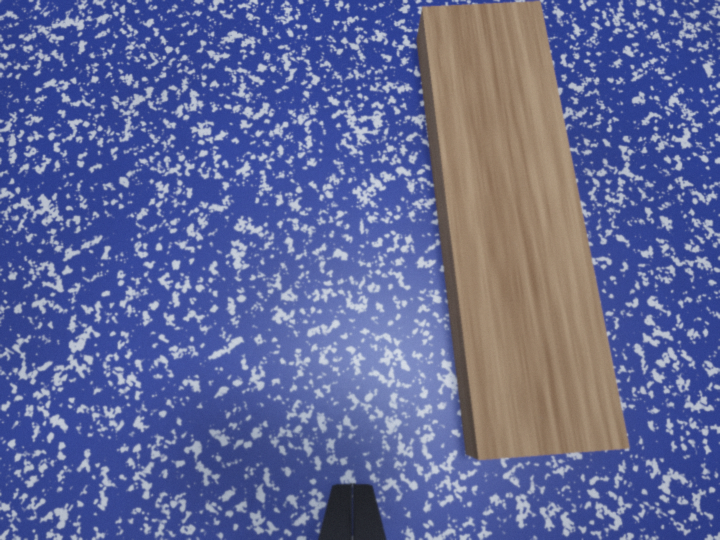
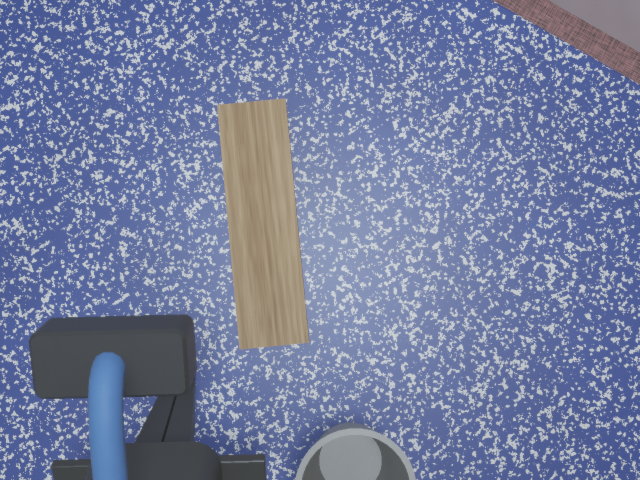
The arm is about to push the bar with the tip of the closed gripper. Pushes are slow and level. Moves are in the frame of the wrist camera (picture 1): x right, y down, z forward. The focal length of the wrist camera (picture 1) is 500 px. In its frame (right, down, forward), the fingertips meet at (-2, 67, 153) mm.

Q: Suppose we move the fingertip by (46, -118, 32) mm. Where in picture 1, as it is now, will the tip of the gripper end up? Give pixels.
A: (476, 133)

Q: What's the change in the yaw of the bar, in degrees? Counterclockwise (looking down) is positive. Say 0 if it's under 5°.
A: -6

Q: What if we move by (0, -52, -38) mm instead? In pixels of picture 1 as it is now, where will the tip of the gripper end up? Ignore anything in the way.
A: (349, 336)

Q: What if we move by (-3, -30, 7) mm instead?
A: (342, 385)

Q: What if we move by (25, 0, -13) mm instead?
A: (440, 509)

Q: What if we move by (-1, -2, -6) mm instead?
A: (347, 492)
